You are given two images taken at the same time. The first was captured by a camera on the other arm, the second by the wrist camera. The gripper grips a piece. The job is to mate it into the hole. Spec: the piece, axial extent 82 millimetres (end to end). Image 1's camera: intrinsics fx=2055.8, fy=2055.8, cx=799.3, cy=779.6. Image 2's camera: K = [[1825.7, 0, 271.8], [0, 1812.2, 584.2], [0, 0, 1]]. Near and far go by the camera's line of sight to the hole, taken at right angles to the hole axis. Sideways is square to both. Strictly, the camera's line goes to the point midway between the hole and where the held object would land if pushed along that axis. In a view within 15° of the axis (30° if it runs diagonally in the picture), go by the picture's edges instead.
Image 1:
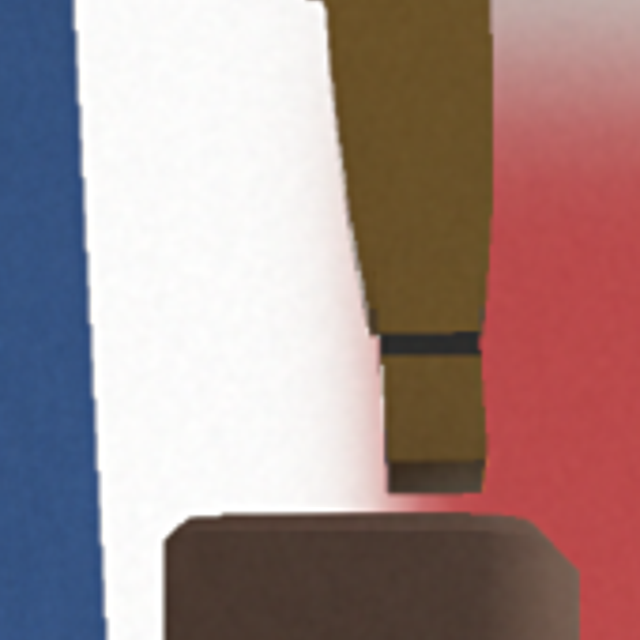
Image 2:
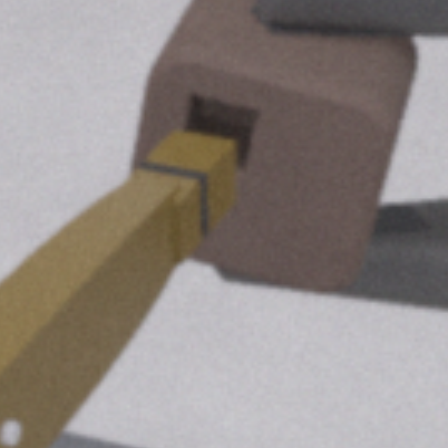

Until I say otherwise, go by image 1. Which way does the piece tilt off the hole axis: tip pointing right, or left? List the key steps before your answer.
Tip at [436, 478]
30 mm back along its center line: [414, 128]
If it were straight, that would be at [437, 94]
The difference has a component of 24.2 px left
At about 12.8 px/mm, that's 24.2 / 12.8 = 1.9 mm
Its tail end leans asin(1.9 / 30) = 4° that way, so its tip points right
So: right
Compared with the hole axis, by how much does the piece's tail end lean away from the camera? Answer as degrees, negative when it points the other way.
12
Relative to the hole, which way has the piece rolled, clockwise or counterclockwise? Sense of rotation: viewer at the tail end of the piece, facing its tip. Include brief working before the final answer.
Across its tip, its midline runs from [386, 479] to [486, 477]
Matched to the hole, that would run from [387, 482] to [485, 473]
So it's rolled about 12° counterclockwise
So: counterclockwise
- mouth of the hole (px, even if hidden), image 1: [453, 547]
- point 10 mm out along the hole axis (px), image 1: [453, 419]
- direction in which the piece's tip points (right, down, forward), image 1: [0.10, 0.97, -0.21]
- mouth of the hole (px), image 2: [217, 135]
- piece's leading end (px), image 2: [206, 164]
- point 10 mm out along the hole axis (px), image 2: [200, 170]
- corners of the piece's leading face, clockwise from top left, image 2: [175, 128], [236, 139], [237, 199], [177, 188]
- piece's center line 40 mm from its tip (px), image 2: [47, 339]
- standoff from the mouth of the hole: 5.4 mm
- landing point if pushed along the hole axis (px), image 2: [215, 145]
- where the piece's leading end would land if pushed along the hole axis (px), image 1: [436, 547]
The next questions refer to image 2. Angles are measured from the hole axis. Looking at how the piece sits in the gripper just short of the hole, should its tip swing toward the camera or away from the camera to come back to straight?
Its tip should swing 8° away from the camera.
